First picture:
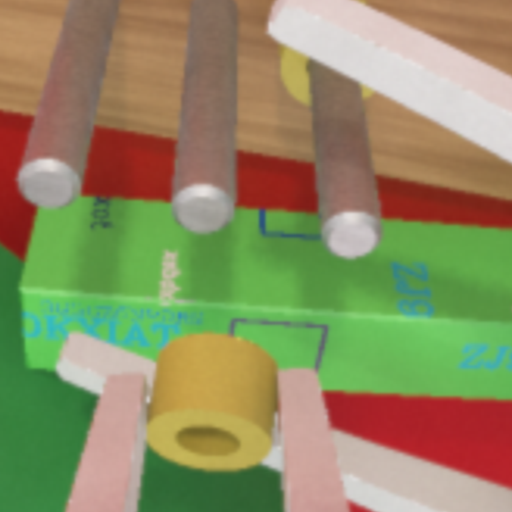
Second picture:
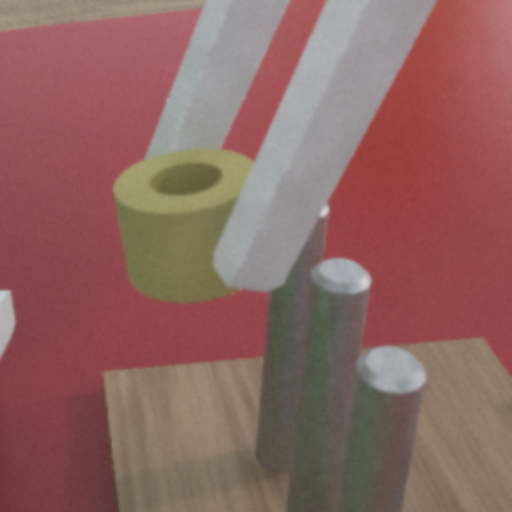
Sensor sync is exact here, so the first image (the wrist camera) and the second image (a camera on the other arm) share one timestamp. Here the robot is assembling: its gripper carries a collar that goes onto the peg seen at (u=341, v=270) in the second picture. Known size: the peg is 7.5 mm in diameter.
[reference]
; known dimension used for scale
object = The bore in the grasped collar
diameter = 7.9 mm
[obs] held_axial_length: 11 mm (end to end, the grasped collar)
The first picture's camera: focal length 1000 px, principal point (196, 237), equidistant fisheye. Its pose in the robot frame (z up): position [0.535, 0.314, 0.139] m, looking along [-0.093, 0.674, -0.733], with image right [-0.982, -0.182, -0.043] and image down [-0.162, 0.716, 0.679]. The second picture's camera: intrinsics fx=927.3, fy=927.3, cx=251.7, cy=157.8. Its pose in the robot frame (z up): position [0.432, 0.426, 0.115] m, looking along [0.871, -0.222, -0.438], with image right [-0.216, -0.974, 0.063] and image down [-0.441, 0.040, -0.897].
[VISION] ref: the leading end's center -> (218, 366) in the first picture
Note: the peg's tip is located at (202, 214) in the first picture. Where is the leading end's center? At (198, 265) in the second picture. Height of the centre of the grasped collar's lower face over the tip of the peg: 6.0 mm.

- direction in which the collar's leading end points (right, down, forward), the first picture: [0.13, -0.77, 0.63]
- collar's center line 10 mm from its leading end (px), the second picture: (186, 185)
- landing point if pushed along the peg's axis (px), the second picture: (196, 310)
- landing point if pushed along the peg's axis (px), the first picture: (219, 331)
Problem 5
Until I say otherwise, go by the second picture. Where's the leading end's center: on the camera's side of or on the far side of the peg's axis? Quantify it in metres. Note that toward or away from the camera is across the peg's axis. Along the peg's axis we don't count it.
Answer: camera's side, 0.011 m
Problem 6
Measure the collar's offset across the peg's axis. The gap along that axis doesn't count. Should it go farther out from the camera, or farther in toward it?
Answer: Farther out from the camera, 11 mm.
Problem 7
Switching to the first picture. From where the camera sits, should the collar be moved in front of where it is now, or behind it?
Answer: in front
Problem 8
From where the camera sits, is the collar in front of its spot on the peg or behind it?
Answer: behind
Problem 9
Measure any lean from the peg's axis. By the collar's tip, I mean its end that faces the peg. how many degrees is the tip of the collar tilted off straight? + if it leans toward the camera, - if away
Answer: +8.0°
